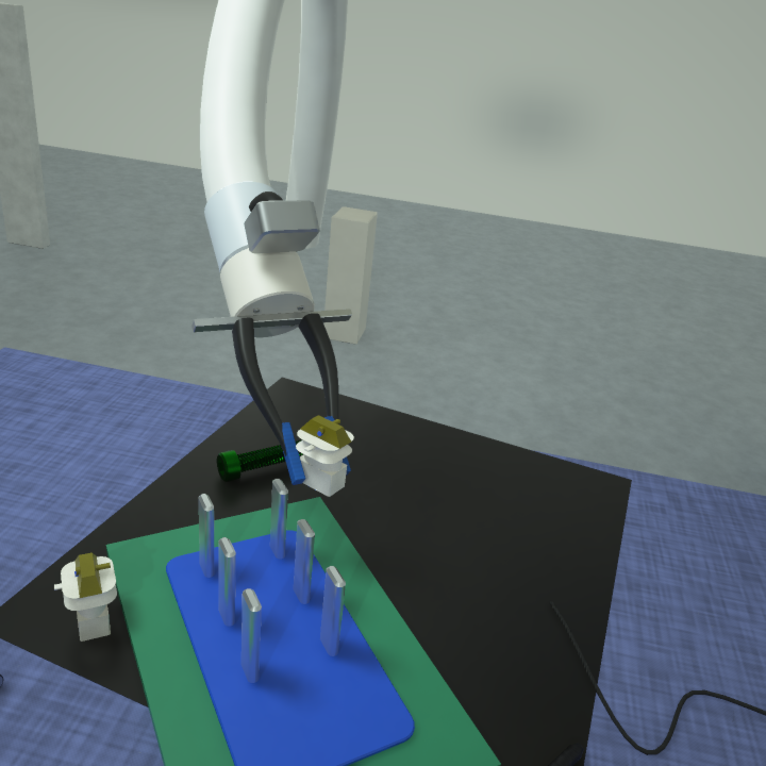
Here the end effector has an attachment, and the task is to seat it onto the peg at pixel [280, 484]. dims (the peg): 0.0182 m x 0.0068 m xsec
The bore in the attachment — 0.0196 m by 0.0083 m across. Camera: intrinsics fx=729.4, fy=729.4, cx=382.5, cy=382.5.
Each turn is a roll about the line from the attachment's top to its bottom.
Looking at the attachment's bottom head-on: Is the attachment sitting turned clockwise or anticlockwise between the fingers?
Clockwise

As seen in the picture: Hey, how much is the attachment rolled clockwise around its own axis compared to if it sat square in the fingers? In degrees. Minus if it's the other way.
-27.7
